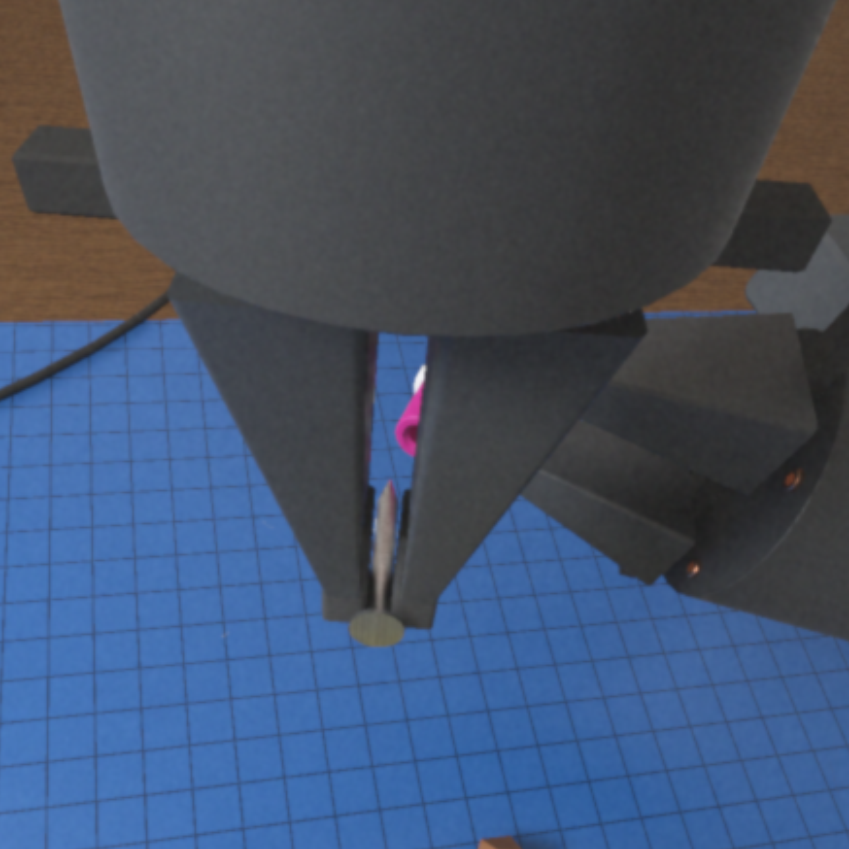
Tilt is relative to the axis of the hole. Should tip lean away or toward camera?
toward

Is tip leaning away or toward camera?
away

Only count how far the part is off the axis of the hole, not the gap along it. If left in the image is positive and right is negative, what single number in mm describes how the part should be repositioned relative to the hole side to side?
-1 mm

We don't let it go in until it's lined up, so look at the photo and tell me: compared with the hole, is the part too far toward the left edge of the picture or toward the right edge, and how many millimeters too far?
Toward the left edge, 1 mm

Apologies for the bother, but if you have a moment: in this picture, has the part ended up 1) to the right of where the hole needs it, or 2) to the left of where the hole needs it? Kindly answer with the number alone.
2

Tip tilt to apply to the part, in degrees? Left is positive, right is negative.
-15°

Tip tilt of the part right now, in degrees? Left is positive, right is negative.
+15°

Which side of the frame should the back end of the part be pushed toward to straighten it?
Left

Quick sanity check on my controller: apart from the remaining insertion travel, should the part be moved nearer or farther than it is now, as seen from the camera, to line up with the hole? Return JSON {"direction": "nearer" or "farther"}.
{"direction": "nearer"}

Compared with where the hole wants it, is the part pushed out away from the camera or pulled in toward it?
Pushed out
